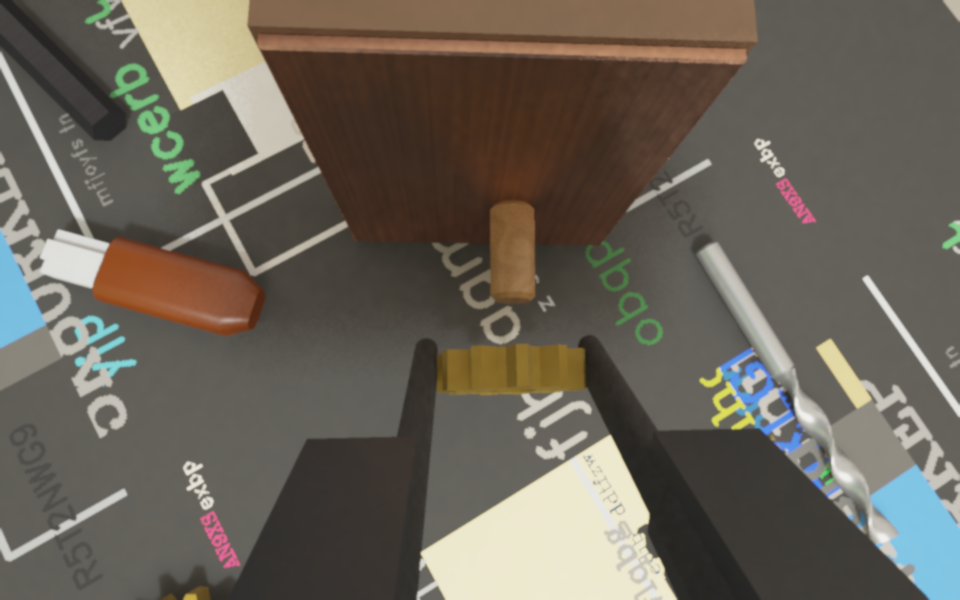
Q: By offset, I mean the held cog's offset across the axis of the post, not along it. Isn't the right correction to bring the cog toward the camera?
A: Yes
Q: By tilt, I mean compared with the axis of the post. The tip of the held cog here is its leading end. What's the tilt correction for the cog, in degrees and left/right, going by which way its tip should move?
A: 2° right
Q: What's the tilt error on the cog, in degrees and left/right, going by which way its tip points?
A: 2° left
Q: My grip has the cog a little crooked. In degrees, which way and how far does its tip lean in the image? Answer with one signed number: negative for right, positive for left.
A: 2°
